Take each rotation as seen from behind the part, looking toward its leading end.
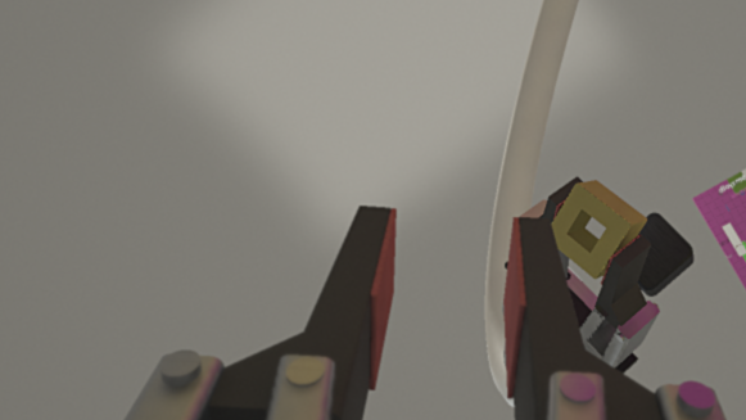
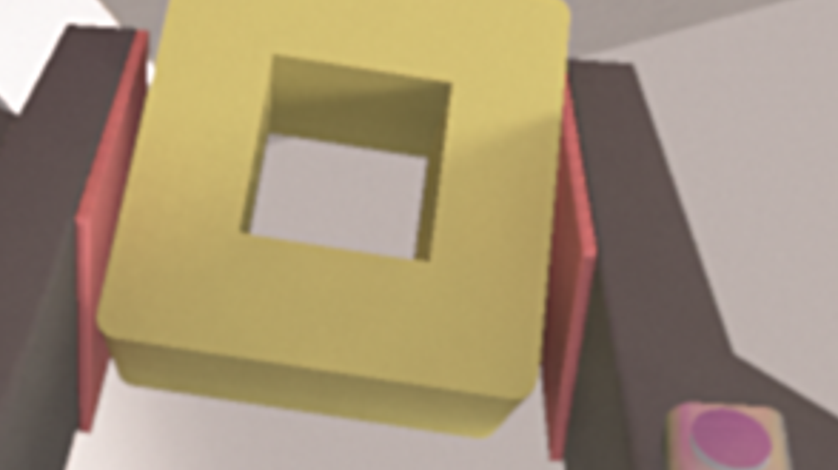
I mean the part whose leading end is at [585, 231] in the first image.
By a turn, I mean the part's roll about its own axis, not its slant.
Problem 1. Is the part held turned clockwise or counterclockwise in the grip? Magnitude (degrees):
4.6° clockwise
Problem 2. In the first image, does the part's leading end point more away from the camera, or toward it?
toward
